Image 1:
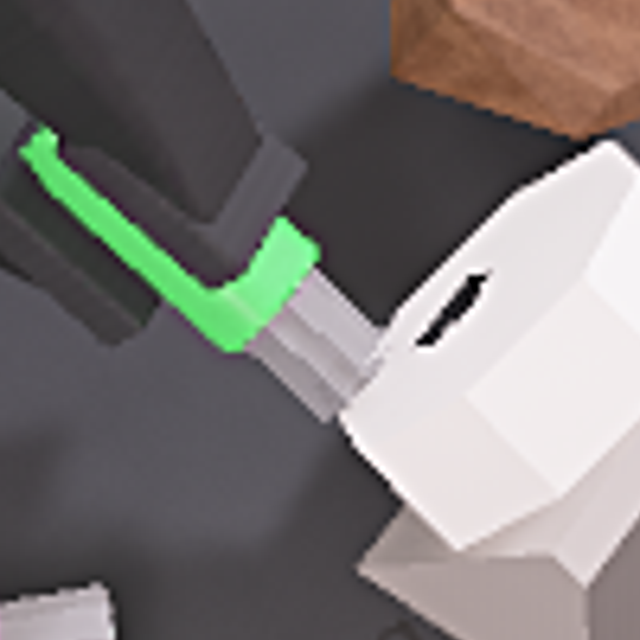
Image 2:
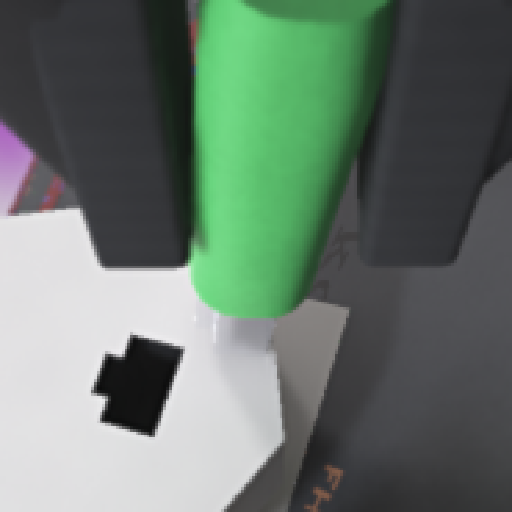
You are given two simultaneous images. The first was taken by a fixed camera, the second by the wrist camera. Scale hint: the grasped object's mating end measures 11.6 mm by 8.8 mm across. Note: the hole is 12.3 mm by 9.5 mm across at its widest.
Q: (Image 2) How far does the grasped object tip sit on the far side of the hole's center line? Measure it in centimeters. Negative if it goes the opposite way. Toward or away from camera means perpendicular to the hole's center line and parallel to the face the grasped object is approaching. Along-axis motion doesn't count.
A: +0.6
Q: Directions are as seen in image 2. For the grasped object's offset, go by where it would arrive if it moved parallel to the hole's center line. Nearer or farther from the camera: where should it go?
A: nearer
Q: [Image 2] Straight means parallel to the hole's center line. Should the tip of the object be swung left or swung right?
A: It should be swung right.
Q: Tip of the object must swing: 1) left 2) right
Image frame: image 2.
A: 2
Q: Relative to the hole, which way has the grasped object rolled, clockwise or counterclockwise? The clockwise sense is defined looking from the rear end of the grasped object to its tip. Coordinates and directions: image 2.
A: Counterclockwise
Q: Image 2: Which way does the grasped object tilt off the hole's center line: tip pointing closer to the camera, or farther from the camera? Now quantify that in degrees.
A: Farther, 4°
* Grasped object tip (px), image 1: (361, 383)
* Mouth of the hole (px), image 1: (452, 309)
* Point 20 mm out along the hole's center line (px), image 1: (344, 200)
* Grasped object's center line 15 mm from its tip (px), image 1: (275, 304)
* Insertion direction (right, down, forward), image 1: [0.68, 0.72, 0.12]
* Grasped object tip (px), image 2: (240, 311)
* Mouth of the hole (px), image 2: (142, 384)
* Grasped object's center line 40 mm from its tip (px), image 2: (282, 67)
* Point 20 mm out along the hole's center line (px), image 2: (109, 302)
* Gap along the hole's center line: 0.1 cm
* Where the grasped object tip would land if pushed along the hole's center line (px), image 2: (240, 314)
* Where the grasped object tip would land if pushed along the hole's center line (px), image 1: (365, 387)
